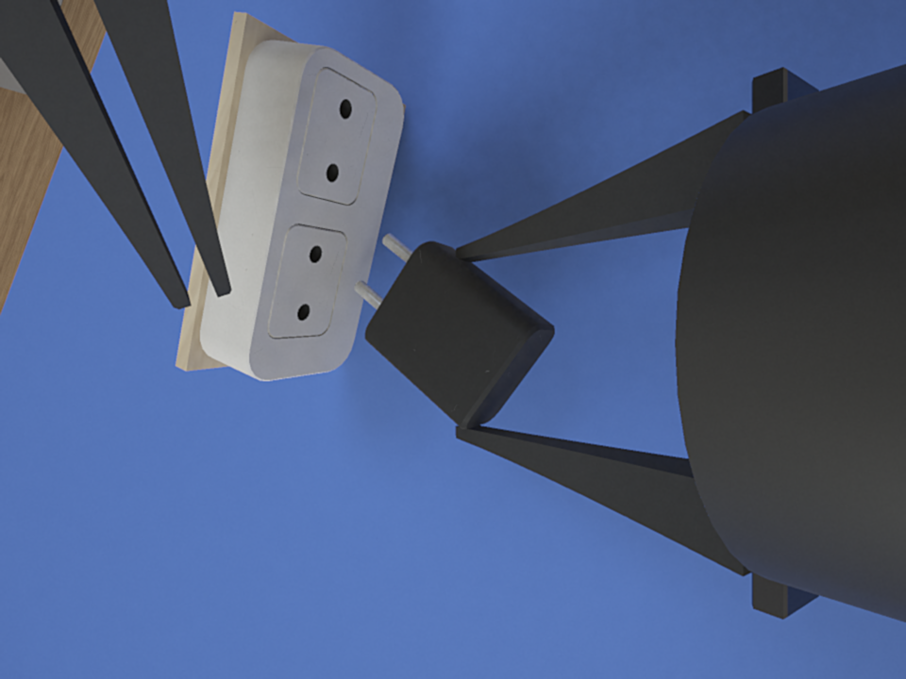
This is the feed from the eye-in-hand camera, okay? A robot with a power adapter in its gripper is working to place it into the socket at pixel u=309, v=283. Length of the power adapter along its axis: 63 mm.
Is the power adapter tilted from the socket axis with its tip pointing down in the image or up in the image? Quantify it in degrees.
19° up

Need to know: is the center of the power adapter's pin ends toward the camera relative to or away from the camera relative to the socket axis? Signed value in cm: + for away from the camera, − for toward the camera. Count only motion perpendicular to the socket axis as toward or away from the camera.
+1.8

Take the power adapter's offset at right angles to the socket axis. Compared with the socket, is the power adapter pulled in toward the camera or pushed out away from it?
Pushed out

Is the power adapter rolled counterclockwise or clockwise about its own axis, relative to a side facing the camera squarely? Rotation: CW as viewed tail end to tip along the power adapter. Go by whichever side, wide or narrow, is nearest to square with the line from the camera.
counterclockwise

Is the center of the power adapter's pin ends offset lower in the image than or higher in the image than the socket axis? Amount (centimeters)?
1.3 cm higher

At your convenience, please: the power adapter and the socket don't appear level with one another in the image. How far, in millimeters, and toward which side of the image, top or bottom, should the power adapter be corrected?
Toward the bottom, 13 mm

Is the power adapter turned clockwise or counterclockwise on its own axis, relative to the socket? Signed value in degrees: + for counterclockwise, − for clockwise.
-3

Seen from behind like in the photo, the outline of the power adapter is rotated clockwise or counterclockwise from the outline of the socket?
clockwise

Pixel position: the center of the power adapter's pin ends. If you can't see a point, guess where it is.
(372, 261)

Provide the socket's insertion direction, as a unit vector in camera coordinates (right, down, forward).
[-0.85, -0.31, 0.42]

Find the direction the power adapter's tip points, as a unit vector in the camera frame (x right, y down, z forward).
[-0.71, -0.61, 0.36]

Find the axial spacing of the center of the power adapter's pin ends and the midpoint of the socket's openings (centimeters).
0.7

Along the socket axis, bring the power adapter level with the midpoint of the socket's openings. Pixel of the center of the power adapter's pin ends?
(355, 256)

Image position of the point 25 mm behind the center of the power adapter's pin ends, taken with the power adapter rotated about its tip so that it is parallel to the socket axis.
(433, 281)
